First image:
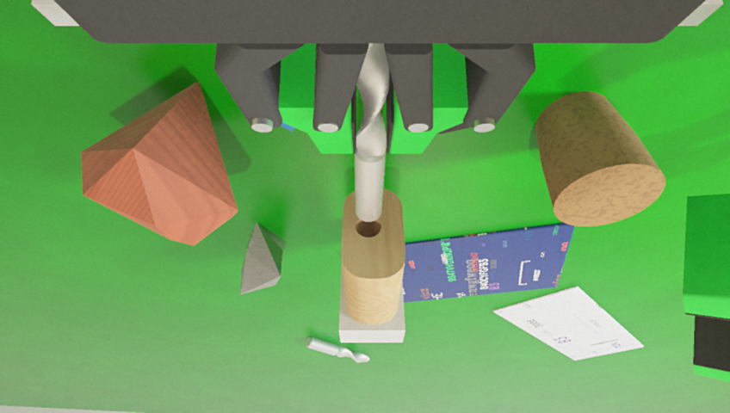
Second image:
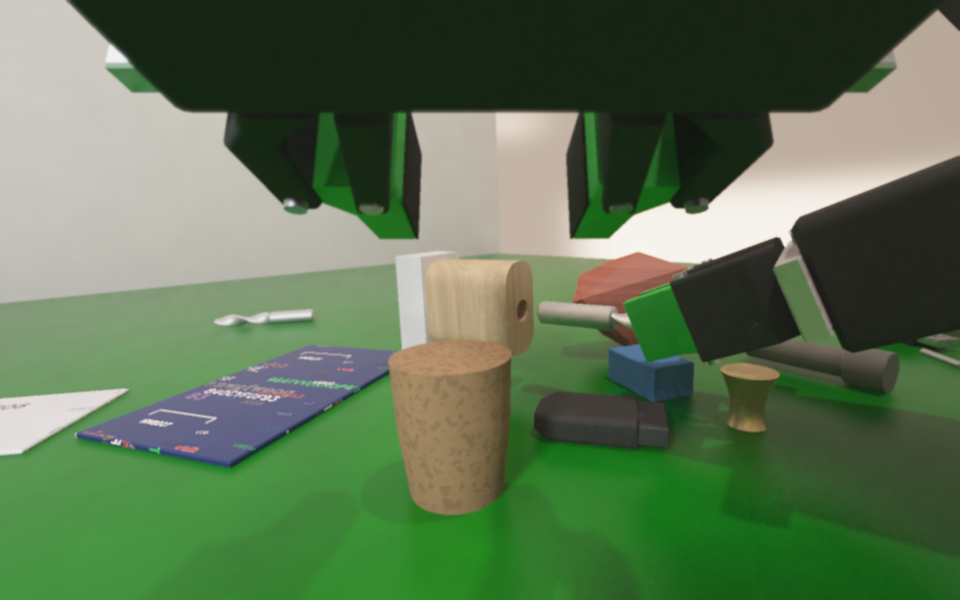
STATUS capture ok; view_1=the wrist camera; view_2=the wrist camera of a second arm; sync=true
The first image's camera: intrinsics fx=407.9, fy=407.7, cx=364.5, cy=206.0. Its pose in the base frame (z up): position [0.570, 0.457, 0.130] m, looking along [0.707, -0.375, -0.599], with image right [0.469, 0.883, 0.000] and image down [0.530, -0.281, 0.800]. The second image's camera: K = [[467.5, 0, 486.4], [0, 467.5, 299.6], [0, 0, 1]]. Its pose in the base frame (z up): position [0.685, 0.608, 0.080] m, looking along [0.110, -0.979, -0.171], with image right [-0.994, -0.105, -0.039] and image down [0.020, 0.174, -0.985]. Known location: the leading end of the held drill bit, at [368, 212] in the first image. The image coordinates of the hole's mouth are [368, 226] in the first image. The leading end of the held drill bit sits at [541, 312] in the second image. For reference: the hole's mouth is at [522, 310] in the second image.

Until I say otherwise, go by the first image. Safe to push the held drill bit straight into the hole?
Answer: Yes. It's lined up and straight, so slide it straight in.
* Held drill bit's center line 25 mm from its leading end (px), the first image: [369, 168]
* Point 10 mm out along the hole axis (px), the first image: [368, 212]
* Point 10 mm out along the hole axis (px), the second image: [541, 312]
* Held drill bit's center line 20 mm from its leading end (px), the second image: [582, 315]
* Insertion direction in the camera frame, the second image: [-0.83, -0.06, 0.56]
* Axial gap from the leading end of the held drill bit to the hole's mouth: 10 mm
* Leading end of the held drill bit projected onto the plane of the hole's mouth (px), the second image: [522, 310]
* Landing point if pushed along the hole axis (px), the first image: [368, 226]

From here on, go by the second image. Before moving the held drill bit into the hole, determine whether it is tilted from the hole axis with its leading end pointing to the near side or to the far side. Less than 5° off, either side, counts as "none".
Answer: none
